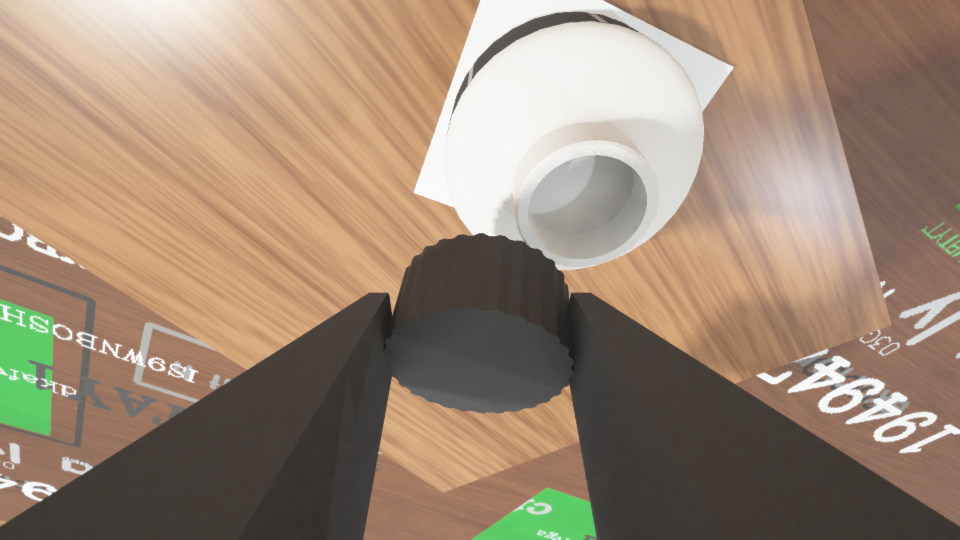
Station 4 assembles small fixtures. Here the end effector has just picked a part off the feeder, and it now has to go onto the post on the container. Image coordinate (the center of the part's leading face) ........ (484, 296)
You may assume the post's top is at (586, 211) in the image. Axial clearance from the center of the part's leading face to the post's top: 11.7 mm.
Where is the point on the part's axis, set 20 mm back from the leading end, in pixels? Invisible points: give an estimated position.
(477, 367)
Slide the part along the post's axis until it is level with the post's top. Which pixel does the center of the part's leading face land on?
(485, 267)
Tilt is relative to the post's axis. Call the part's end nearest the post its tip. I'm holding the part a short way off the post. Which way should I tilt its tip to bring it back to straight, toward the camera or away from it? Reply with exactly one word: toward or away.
away
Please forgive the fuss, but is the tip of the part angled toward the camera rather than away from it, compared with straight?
Yes
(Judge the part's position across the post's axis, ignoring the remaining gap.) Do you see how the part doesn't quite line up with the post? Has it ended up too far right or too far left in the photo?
It's ended up too far left.
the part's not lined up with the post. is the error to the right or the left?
to the left
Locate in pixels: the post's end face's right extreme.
(657, 199)
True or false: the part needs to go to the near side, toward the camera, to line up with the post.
True
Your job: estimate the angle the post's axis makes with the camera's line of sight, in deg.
32°
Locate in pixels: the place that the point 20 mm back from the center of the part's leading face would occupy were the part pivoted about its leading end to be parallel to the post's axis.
(483, 358)
